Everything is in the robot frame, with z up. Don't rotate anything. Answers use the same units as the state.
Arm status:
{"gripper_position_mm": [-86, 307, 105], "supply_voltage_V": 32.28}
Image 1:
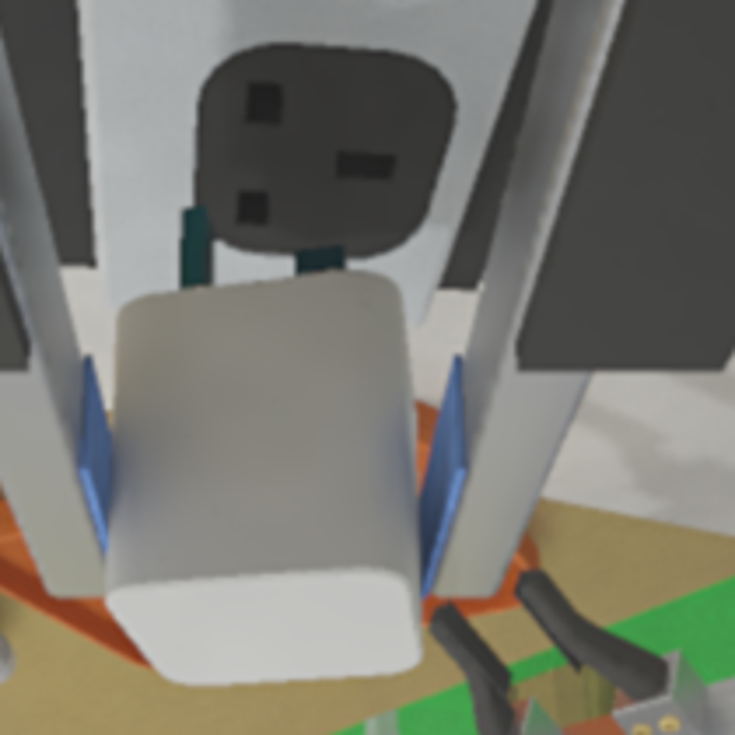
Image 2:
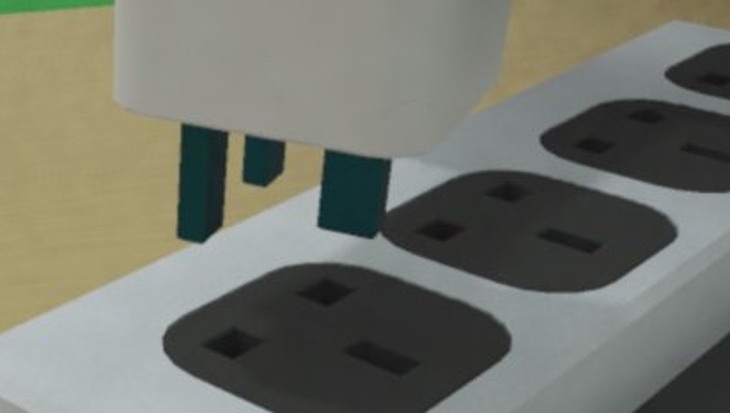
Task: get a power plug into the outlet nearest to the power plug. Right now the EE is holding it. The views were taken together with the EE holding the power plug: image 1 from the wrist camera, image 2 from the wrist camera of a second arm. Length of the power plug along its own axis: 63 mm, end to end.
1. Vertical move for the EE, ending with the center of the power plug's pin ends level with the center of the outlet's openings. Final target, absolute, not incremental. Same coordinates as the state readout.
[-86, 307, 89]
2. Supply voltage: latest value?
32.28 V
